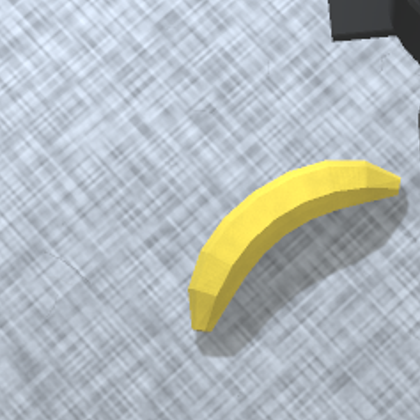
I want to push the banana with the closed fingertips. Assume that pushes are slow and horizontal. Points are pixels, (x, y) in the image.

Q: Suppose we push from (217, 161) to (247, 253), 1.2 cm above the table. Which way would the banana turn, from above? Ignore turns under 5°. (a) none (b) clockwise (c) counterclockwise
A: c
